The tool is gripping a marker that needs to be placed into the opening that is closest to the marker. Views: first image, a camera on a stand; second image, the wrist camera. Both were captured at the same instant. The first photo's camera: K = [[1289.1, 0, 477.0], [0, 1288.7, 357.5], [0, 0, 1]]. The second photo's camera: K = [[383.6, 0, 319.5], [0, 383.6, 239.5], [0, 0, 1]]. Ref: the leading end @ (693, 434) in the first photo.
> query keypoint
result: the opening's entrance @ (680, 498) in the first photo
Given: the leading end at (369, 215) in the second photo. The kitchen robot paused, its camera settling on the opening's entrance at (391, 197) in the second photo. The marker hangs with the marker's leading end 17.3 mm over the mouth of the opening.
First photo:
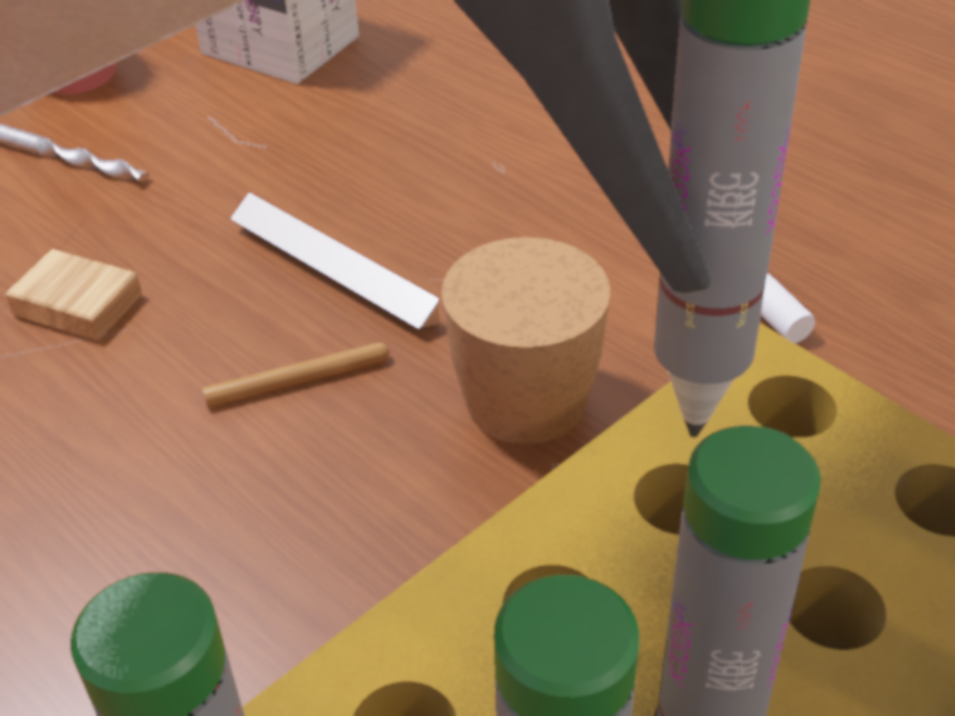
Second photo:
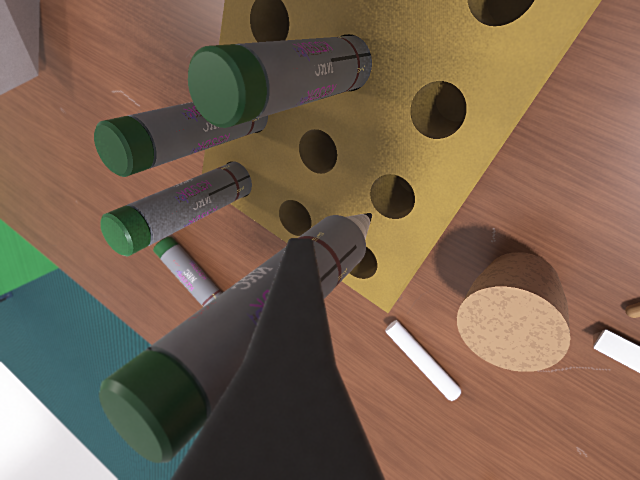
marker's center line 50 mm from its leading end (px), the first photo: (721, 205)
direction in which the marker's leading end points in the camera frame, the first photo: [0.04, 0.71, 0.70]
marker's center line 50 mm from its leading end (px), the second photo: (281, 293)
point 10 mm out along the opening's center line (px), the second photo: (381, 207)
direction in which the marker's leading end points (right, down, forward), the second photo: [0.51, -0.41, 0.76]
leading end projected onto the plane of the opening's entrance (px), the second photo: (389, 197)
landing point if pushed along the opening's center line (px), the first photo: (685, 499)

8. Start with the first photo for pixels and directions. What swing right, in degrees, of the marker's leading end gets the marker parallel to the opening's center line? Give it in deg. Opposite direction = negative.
0

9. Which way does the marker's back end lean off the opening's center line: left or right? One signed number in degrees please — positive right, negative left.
0

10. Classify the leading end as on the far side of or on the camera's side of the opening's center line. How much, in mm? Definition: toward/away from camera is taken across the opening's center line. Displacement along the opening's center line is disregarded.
0.0 mm

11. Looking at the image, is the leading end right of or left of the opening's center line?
right

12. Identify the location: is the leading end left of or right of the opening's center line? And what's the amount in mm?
right, 0.9 mm

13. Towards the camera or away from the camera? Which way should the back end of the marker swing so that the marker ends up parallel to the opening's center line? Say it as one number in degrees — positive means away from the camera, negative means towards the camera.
1

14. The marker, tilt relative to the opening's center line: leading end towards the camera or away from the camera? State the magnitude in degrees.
away, 1°
